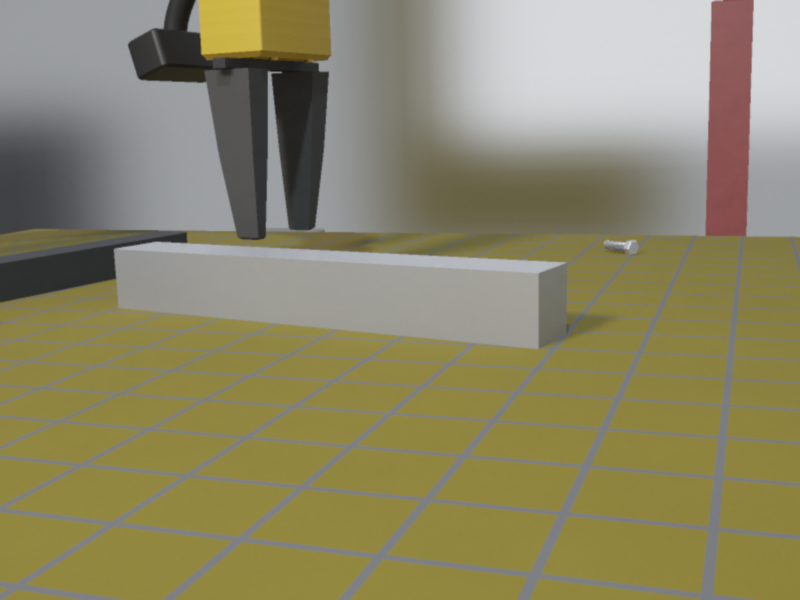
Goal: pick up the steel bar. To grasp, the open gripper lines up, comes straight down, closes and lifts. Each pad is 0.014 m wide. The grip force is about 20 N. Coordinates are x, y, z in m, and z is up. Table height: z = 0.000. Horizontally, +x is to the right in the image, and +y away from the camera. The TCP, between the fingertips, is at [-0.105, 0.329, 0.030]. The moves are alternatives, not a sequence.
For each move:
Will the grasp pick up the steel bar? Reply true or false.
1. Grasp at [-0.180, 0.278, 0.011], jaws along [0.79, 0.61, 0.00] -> false
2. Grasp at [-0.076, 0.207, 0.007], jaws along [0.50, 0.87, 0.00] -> false
